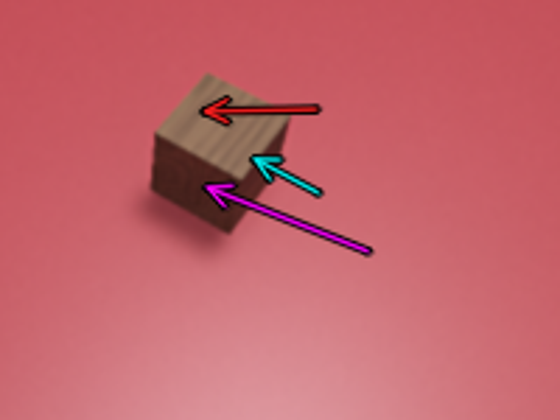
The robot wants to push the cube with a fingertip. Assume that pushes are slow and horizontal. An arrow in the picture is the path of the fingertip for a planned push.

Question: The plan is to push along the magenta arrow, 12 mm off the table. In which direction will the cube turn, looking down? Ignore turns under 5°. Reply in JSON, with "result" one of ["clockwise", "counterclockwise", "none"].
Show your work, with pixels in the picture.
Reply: The push goes from [368, 251] to [208, 187].
In the picture, it goes mostly left.
The center of mass is at [218, 153]. Projected to the push's height, it's at [217, 158].
The push's line passes below the center of mass.
Pushing left, below the center of mass, turns it clockwise.
Answer: {"result": "clockwise"}
